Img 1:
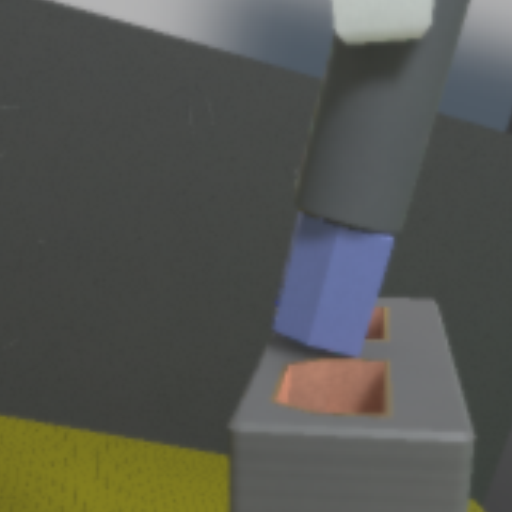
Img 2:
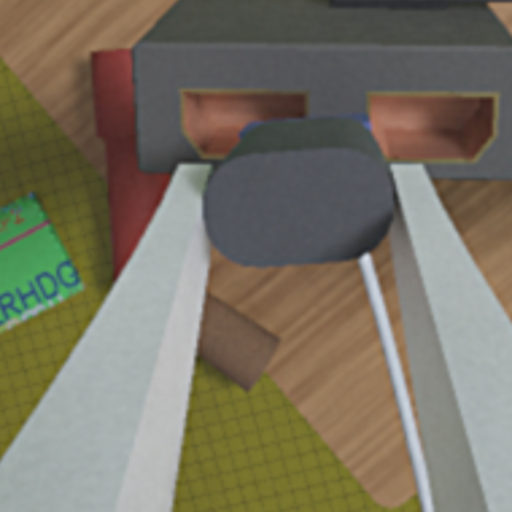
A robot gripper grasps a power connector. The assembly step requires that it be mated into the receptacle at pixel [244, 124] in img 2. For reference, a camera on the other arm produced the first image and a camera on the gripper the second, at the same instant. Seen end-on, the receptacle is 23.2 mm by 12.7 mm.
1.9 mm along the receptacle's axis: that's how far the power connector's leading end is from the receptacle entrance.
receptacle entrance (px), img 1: [344, 321]
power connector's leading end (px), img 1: [314, 327]
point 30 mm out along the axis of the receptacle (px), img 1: [352, 123]
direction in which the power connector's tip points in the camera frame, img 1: [-0.23, 0.90, 0.38]
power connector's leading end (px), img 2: [310, 149]
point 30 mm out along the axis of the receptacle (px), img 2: [223, 188]
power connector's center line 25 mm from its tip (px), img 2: [305, 170]
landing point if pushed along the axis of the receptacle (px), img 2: [310, 145]
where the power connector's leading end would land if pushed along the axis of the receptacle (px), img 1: [313, 339]
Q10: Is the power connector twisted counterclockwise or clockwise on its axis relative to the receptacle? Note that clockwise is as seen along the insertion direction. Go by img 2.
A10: counterclockwise
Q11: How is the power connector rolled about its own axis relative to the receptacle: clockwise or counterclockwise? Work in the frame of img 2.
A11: counterclockwise
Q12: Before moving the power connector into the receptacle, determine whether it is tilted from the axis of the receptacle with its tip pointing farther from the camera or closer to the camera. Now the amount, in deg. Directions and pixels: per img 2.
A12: 13° farther
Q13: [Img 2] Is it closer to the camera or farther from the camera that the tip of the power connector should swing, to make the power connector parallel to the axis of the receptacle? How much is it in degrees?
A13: 13° closer
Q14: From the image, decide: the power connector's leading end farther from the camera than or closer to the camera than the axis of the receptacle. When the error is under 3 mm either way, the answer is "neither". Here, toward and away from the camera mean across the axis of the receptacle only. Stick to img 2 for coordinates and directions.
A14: neither
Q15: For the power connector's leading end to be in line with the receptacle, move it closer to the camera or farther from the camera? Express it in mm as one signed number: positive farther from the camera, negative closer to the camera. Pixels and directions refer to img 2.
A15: -1.3
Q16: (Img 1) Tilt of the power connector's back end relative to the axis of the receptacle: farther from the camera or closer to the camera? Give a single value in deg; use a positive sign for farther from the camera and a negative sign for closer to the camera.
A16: -1
